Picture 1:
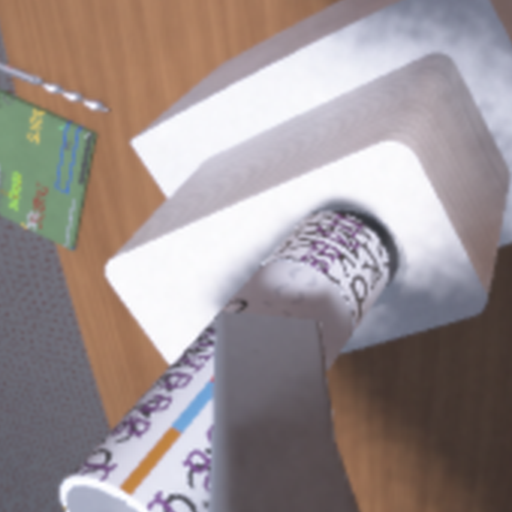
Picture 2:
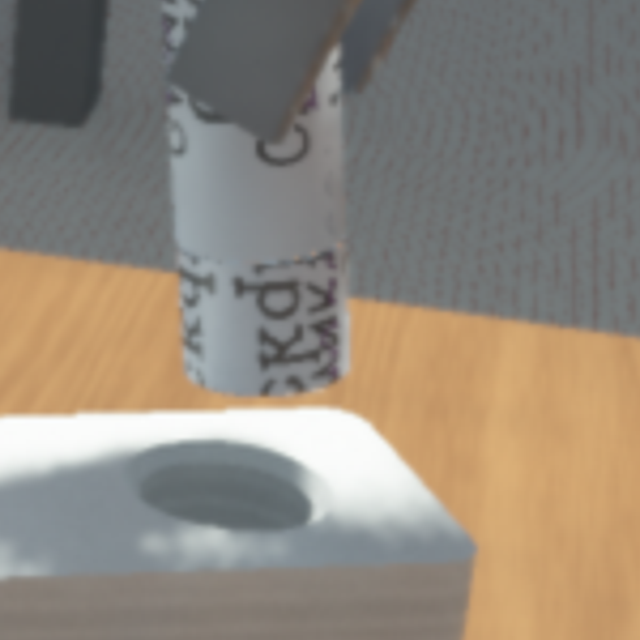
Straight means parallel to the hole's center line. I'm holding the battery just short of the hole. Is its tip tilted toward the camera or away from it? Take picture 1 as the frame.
Toward the camera.

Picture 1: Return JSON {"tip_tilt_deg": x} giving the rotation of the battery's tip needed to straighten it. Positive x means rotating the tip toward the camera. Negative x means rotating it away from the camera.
{"tip_tilt_deg": -4}

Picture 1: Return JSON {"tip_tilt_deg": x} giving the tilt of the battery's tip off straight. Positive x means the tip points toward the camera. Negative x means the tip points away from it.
{"tip_tilt_deg": 4}

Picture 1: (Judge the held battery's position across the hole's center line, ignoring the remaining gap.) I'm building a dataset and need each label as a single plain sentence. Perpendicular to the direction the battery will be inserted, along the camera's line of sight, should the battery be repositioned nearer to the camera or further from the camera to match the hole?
It should be repositioned further from the camera.

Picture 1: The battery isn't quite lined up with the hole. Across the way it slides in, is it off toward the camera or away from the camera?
toward

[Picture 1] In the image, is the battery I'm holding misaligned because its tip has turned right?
Yes

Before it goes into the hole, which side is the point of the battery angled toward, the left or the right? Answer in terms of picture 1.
It's angled toward the right.

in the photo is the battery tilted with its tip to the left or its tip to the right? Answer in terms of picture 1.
right
